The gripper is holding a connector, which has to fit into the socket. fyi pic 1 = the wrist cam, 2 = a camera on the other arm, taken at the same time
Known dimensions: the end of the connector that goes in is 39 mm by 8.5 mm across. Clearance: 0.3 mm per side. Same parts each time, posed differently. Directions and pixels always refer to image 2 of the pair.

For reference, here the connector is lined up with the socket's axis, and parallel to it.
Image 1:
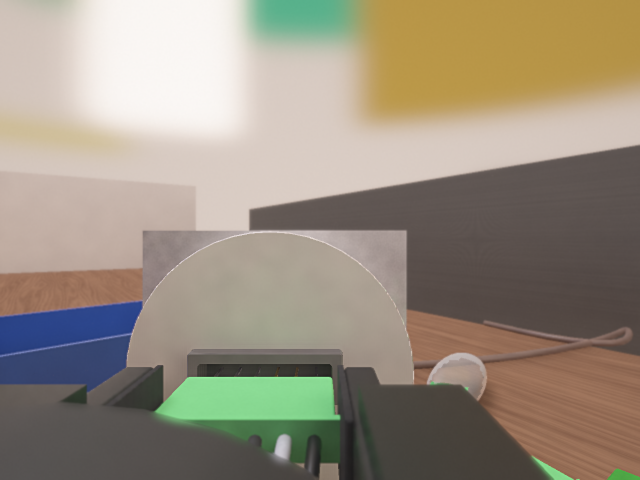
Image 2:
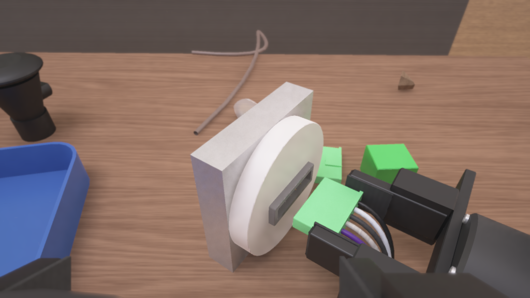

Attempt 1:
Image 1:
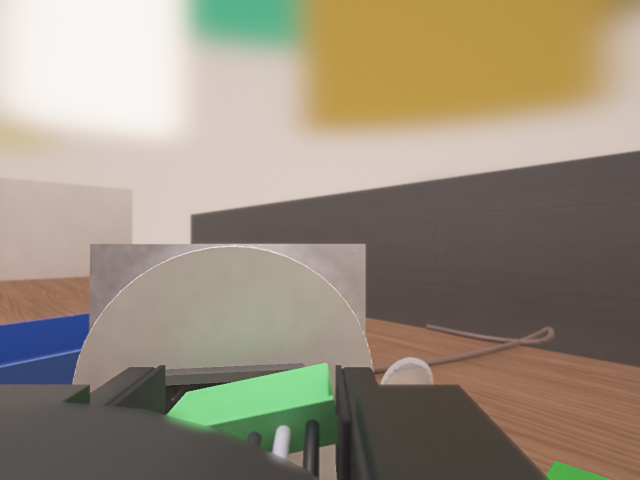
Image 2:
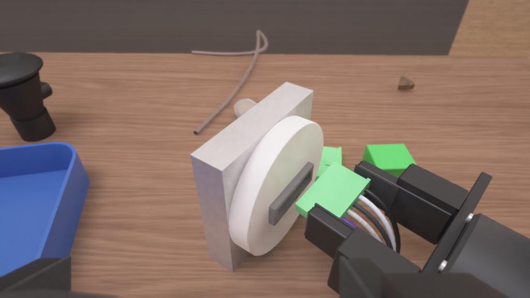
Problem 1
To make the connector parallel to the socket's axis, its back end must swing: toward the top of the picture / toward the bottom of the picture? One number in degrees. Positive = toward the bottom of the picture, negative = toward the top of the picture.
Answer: -7

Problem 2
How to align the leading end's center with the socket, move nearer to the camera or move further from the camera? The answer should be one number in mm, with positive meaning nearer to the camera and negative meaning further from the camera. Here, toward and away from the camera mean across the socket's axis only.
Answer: 2.9

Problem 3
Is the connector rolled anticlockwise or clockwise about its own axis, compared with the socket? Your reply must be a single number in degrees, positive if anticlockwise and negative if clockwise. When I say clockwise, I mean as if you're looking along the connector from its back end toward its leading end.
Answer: 12

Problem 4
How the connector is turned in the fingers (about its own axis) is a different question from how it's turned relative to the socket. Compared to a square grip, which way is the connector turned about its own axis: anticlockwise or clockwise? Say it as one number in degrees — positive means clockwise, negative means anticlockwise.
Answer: -12

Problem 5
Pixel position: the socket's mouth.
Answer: [295, 193]

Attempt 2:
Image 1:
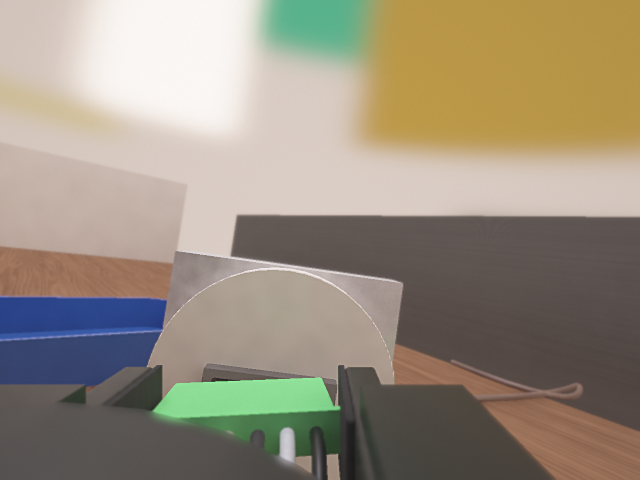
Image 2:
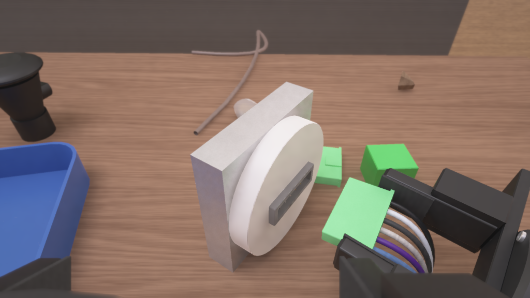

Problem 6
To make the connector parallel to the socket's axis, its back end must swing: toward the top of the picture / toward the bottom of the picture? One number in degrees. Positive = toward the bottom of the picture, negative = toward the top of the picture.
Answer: 4

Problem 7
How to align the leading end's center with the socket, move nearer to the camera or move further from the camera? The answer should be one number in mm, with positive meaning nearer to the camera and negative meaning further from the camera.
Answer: -10.6

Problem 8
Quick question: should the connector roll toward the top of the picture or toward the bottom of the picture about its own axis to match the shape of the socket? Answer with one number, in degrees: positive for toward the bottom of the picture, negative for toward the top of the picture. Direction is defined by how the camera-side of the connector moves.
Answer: -8

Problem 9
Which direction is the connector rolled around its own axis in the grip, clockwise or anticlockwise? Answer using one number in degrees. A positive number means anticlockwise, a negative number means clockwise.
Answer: 0

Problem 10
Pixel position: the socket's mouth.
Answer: [295, 193]

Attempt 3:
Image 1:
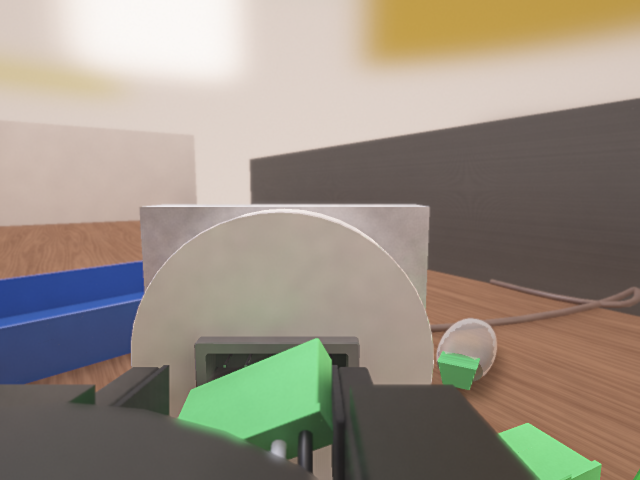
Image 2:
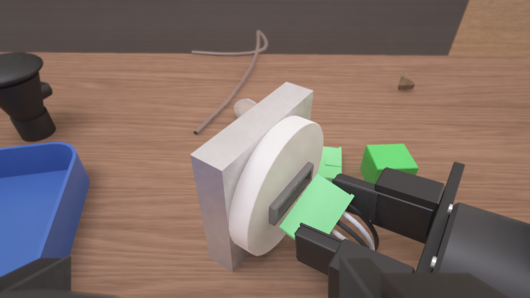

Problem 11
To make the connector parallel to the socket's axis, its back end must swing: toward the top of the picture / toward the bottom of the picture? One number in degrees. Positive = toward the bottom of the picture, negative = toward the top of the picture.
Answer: -9

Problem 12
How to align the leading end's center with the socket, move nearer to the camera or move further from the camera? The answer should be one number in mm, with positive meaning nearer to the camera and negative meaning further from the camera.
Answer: -2.8

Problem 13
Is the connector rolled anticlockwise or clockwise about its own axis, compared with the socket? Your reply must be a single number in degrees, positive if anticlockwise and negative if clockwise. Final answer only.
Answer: 26

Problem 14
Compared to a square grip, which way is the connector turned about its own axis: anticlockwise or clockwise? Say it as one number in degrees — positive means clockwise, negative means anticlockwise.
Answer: -26

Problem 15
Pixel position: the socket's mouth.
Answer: [295, 193]

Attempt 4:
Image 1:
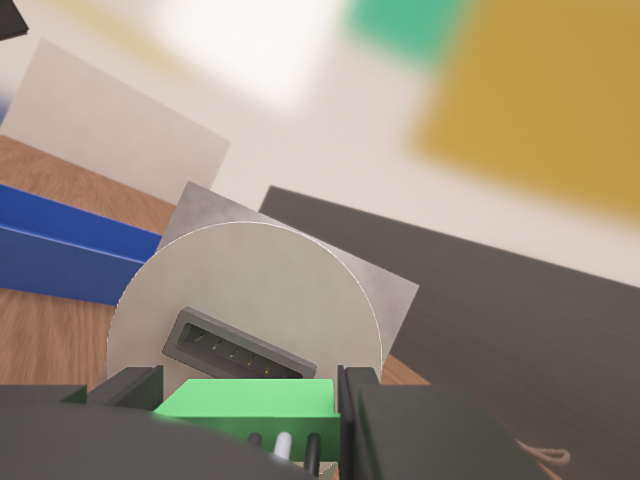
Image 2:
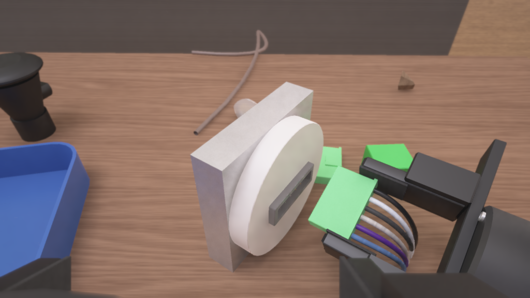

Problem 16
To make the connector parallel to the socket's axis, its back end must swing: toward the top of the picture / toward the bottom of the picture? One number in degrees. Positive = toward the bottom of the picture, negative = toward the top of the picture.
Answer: 0

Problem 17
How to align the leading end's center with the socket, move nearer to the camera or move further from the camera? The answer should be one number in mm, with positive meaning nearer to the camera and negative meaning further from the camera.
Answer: 6.4

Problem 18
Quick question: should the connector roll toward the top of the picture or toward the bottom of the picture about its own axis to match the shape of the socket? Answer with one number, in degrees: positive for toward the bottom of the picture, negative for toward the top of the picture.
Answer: -24

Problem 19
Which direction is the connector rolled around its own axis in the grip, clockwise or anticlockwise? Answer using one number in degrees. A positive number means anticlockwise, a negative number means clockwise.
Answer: 0

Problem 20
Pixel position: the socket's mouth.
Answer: [295, 193]

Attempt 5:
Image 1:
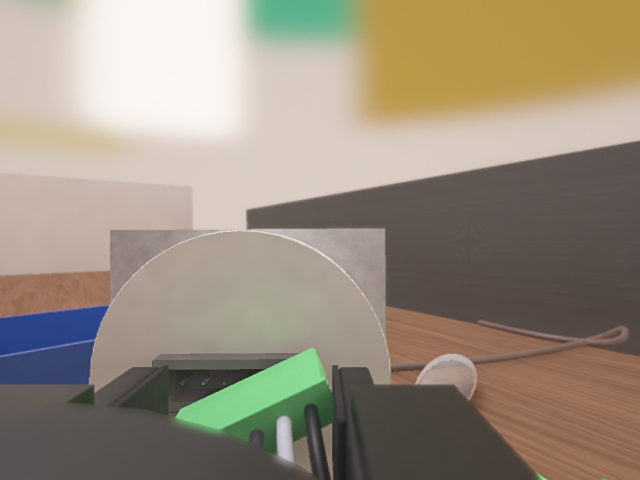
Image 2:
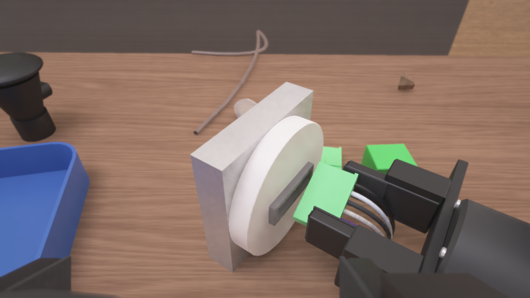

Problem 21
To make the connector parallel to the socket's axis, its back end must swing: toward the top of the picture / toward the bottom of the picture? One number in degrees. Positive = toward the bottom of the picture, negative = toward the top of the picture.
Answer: 3

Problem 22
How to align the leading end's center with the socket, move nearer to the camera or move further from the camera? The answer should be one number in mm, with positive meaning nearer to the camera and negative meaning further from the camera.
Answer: 4.1

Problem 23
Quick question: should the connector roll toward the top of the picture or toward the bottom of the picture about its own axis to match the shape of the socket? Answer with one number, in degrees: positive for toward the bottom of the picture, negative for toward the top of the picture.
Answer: -23

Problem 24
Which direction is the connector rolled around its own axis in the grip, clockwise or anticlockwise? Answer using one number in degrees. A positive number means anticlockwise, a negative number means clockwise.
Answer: 24

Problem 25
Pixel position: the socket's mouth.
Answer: [295, 193]
